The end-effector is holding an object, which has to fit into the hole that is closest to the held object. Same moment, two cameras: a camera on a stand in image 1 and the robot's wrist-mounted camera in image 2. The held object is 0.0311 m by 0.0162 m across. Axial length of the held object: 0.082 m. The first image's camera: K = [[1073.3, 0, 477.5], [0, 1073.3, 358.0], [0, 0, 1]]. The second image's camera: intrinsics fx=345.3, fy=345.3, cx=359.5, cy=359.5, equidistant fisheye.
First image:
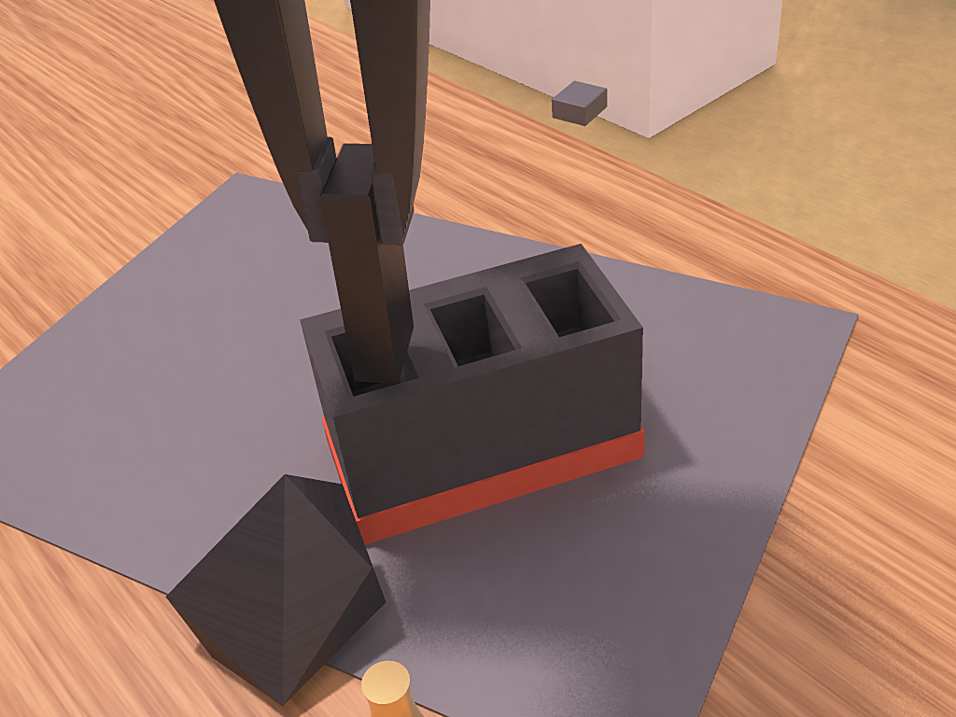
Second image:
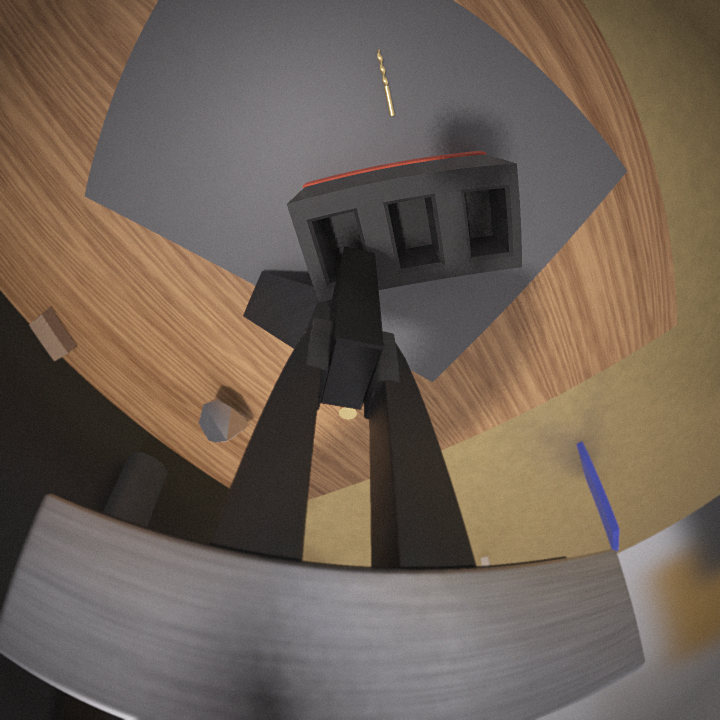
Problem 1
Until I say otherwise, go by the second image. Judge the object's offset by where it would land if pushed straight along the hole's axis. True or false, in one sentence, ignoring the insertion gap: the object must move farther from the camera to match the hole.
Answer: False, it must not move farther from the camera.
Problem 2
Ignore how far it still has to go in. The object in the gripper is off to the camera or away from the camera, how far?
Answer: Away from the camera, 10 mm.
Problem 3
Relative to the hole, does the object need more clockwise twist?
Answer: No.
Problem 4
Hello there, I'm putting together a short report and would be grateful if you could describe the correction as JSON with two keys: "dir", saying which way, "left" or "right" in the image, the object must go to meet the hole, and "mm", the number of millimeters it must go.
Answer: {"dir": "left", "mm": 8}
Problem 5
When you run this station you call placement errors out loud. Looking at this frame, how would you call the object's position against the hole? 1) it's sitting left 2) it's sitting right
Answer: 2
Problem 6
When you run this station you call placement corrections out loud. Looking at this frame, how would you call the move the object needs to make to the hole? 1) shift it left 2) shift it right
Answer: 1
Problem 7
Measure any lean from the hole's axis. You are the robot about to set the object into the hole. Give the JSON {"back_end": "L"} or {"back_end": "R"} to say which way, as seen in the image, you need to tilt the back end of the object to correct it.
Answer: {"back_end": "L"}
